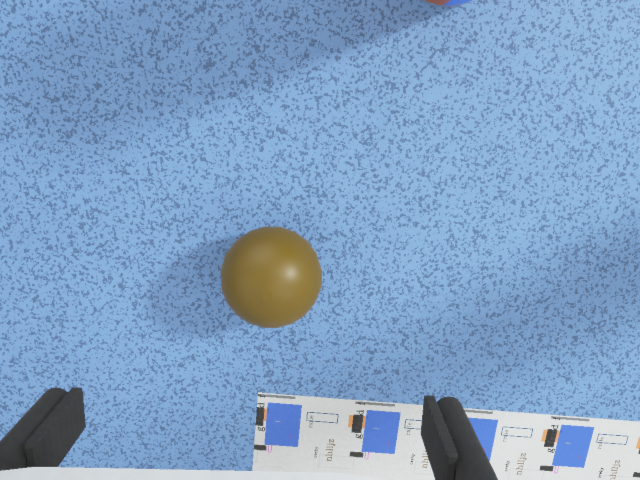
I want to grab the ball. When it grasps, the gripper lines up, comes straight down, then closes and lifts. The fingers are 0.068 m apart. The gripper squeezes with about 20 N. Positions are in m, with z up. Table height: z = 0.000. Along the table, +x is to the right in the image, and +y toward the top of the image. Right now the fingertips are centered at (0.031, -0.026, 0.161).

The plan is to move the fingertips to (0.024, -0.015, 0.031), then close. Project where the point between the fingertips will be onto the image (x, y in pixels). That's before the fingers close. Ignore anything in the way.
(269, 217)

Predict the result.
The fingers miss it, and close on air.
